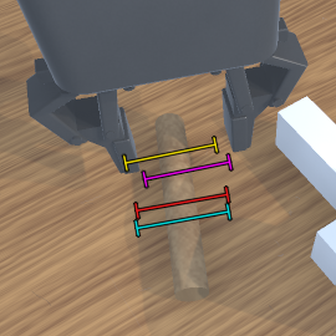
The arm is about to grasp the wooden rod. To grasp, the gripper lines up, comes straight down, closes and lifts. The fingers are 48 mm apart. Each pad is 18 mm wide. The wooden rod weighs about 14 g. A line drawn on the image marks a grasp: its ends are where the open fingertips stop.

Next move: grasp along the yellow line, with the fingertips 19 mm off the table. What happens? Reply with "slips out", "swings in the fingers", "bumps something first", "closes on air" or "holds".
closes on air
